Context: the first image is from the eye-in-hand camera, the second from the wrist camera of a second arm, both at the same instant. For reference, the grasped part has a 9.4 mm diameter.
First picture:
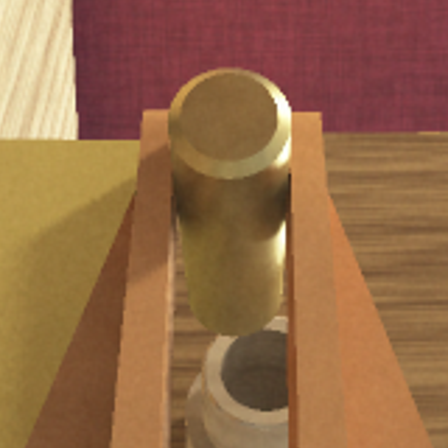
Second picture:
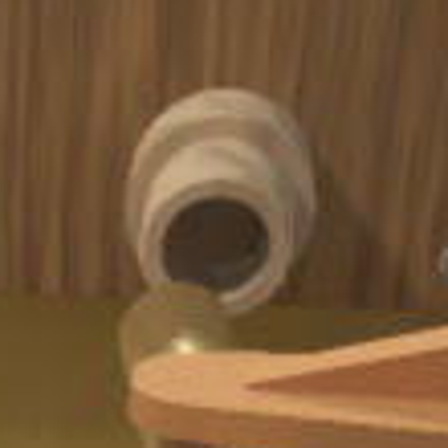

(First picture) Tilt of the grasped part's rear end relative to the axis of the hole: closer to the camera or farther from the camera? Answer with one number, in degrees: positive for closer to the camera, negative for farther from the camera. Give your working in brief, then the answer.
If it were straight, the grasped part would be seen about 29° from end-on
It's seen about 19° from end-on
Its rear end leans 29 - 19 = 10° closer to the camera, so its tip points farther from the camera
Final answer: 10
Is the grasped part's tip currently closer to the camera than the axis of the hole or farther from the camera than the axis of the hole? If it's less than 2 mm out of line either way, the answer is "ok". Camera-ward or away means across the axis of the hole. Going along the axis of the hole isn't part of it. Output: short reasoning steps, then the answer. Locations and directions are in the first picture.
The first picture: tip at [235, 295], hole at [266, 369]
The second picture: tip at [173, 330], hole at [215, 250]
Let g be the gap along the axis, d the offset away from the first picture's camera, and s the offset to the right in the first picture
s ≈ -3.5 mm
In the first picture it looks 7.3 mm out along the axis: 0.43 g + 0.9 d + 0.02 s = 7.3
In the second picture it looks -3.0 mm across the axis (right is positive): -1.0 d + 0.04 s = -3.0
Solving: g = 11.2 mm, d = 2.9 mm
Final answer: Farther
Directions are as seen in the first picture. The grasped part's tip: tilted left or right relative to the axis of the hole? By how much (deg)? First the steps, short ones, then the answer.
Tip at [235, 295]
30 mm back along its center line: [231, 173]
If it were straight, that would be at [237, 122]
The difference has a component of 4.4 px left
At about 12.21 px/mm, that's 4.4 / 12.21 = 0.4 mm
Its rear end leans asin(0.4 / 30) = 1° that way, so its tip points right
Final answer: 1° right
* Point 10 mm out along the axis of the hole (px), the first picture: [269, 326]
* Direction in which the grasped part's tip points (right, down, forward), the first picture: [0.05, 0.59, 0.81]
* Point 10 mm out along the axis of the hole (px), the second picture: [212, 289]
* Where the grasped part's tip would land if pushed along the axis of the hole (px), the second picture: [178, 285]
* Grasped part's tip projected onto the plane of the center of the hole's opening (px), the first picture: [234, 344]
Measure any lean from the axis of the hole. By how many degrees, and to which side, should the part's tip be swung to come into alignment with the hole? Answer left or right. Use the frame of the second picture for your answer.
9 degrees, right
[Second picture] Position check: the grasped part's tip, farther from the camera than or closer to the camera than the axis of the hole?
Farther
